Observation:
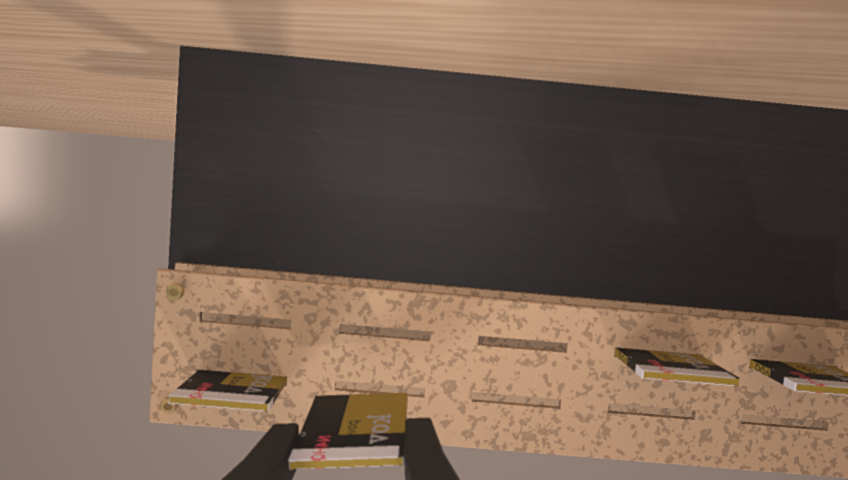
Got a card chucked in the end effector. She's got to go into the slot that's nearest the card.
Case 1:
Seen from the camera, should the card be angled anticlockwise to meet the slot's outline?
No

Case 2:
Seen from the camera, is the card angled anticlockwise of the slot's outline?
Yes

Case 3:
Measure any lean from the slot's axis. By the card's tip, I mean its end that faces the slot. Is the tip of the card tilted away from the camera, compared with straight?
No

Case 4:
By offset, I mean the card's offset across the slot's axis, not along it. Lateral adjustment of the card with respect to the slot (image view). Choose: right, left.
Right

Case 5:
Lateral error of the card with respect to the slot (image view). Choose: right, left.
Left
